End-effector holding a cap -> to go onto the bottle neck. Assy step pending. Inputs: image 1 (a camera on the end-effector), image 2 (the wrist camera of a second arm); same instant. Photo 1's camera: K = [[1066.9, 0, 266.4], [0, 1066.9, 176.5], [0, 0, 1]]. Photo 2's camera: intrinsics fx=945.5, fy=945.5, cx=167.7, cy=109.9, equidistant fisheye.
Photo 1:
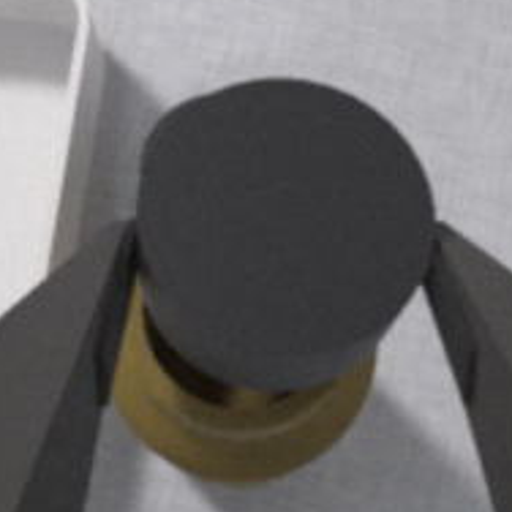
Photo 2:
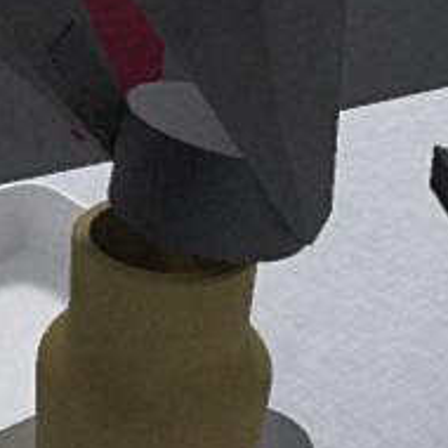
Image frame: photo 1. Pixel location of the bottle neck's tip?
(241, 308)
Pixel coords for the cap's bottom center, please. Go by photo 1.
(272, 259)
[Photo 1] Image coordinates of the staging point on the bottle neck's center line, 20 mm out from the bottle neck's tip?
(241, 282)
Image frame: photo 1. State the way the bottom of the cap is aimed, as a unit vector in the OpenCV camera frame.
[-0.10, 0.41, 0.91]
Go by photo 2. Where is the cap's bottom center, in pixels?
(208, 212)
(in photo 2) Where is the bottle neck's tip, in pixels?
(166, 233)
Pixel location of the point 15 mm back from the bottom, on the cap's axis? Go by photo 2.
(226, 141)
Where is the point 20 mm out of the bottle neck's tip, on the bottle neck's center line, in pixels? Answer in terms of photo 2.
(174, 137)
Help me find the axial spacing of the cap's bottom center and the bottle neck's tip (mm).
3.9 mm
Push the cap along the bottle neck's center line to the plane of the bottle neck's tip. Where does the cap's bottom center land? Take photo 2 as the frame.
(206, 230)
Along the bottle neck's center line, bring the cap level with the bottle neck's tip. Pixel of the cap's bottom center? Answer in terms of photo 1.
(271, 264)
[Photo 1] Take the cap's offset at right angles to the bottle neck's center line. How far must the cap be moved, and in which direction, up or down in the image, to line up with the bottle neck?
6.7 mm down
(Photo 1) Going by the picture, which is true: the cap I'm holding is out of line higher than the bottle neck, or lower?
higher
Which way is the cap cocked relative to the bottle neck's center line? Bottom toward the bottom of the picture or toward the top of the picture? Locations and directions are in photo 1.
Down
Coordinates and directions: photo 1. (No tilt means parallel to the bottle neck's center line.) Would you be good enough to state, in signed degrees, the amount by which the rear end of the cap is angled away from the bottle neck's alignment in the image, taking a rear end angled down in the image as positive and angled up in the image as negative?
-7°
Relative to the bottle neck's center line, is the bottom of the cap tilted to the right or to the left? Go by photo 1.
Left
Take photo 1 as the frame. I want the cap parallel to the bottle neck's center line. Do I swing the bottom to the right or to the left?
Right
